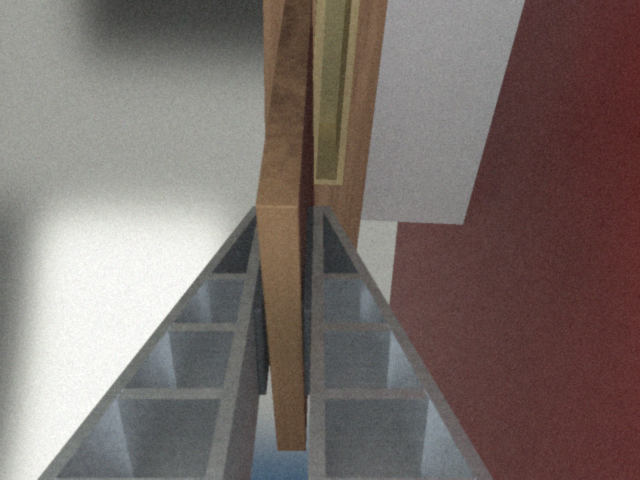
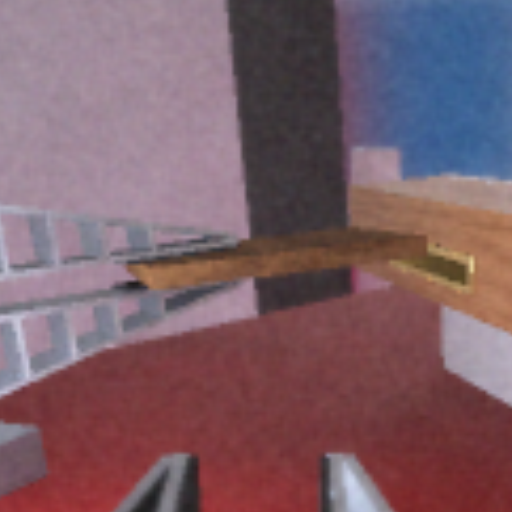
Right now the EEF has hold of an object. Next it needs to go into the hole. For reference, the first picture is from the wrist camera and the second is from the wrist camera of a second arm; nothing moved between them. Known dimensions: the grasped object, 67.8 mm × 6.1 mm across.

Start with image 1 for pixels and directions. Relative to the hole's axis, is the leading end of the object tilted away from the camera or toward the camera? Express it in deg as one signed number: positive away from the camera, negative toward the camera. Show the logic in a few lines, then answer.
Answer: If it were straight, the object would be seen about 32° from end-on
It's seen about 31° from end-on
Its back end leans 32 - 31 = 1° toward the camera, so its leading end points away from the camera
Answer: 1
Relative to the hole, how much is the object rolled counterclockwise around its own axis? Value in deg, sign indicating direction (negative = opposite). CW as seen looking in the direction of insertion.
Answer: 3
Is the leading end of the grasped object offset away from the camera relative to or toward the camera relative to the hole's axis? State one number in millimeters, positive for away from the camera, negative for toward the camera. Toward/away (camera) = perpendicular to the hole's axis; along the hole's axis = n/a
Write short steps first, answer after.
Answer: Image 1: leading end at (302, 111), hole at (332, 86)
Image 2: leading end at (387, 240), hole at (426, 261)
Let g be the gap along the axis, d the offset away from image 1's camera, and s the offset to the right in image 1
s ≈ -8.4 mm
In image 1 it looks 6.6 mm out along the axis: 0.5 g + 0.86 d + 0.04 s = 6.6
In image 2 it looks 11.7 mm out along the axis: 0.93 g + 0.35 d + 0.05 s = 11.7
Solving: g = 12.8 mm, d = 0.6 mm
Answer: 0.6
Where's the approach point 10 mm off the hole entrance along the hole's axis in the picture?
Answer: (332, 105)
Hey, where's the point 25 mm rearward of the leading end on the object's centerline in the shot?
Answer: (298, 164)
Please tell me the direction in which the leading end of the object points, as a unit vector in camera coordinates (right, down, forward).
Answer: [0.02, -0.67, 0.74]
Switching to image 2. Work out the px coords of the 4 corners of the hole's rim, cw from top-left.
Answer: (391, 240), (467, 264), (468, 286), (391, 259)
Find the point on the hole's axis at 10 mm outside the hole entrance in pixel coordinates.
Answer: (397, 265)
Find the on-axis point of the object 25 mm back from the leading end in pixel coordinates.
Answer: (315, 248)
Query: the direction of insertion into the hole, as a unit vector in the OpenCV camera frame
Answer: [0.96, -0.17, 0.21]
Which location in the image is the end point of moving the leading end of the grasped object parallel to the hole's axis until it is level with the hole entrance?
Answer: (424, 235)
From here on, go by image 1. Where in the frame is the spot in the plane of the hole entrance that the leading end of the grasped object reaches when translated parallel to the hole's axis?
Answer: (303, 87)
